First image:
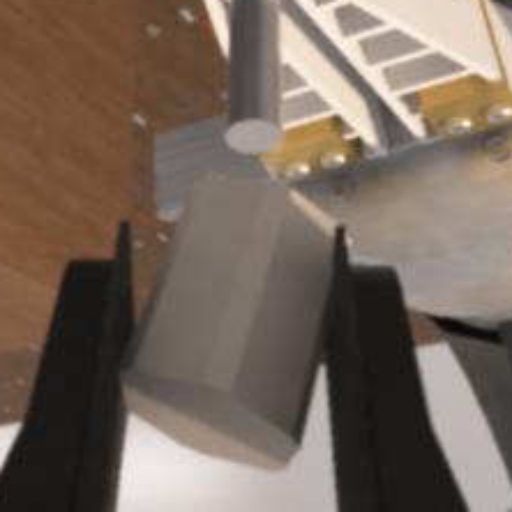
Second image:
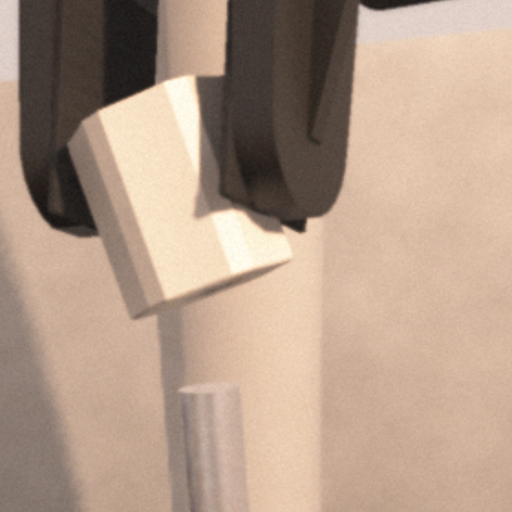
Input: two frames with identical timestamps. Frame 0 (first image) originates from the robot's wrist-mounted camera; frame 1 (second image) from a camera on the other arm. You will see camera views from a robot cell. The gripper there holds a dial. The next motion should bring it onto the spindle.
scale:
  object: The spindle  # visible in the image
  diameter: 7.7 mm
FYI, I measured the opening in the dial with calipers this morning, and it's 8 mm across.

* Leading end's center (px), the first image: (266, 223)
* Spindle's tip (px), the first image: (254, 137)
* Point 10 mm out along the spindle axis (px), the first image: (254, 208)
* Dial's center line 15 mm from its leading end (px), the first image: (226, 348)
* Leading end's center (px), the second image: (211, 290)
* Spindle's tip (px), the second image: (209, 387)
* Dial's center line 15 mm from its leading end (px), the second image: (169, 172)
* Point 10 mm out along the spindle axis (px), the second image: (203, 306)
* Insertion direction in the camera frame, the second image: [0.09, 0.98, 0.20]
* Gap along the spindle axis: 12 mm
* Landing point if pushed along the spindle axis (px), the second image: (219, 388)
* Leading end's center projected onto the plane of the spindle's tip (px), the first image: (265, 137)
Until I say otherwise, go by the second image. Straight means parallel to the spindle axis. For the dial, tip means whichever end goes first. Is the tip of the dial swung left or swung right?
It's swung right.
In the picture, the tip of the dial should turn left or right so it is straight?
left
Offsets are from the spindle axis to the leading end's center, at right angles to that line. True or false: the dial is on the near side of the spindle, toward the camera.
True
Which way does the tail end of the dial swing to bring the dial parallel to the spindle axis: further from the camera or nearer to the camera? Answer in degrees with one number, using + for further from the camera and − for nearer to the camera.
-8
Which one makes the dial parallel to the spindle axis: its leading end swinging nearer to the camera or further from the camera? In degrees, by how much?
Further, 8°
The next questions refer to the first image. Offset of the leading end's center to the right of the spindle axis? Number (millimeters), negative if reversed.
1
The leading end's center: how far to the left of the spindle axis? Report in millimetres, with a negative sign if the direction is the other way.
-1
